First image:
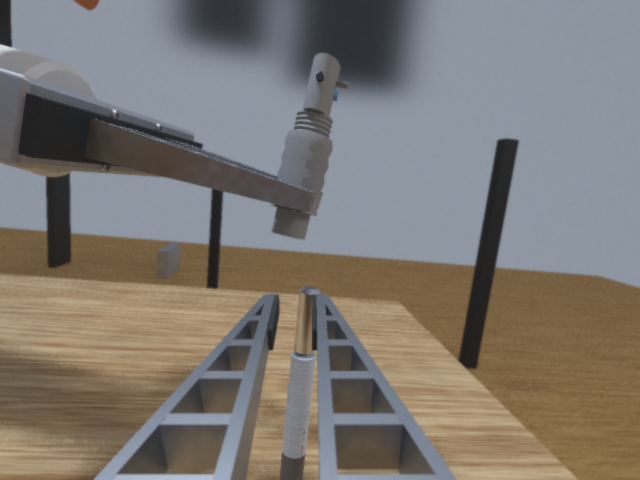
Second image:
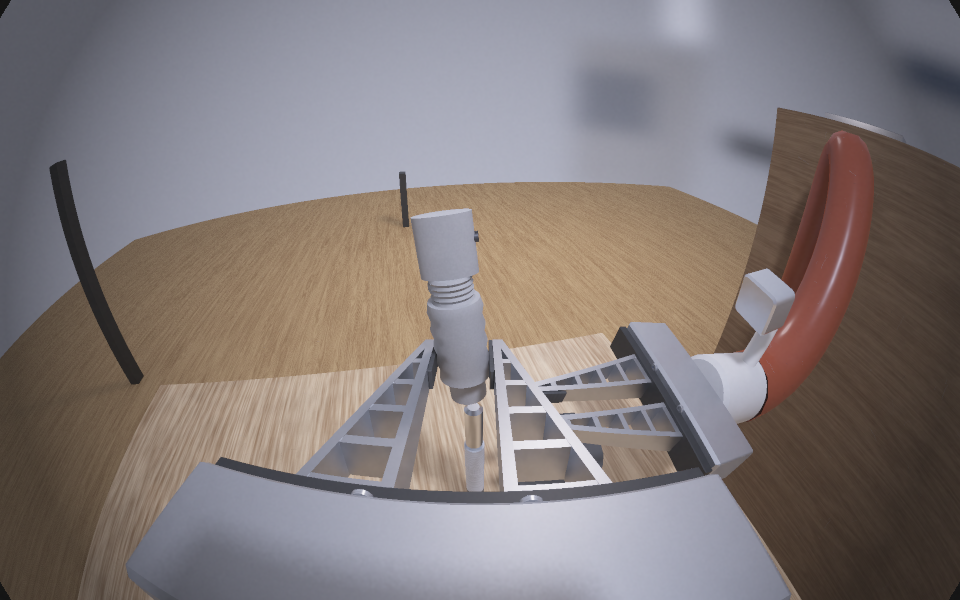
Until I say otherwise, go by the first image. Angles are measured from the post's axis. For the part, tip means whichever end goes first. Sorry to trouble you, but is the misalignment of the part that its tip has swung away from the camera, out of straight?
No

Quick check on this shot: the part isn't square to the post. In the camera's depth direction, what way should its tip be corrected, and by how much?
Away from the camera, 5°

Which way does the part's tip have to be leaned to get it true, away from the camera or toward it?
Away

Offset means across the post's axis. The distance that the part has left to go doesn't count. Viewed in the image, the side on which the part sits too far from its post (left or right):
Left

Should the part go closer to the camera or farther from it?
Closer

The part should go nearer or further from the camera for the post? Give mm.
Nearer, 4 mm.

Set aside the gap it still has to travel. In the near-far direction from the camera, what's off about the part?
It's too far from the camera.

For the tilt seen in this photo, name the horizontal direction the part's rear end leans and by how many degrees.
Right, 8°

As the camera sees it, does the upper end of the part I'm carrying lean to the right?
Yes
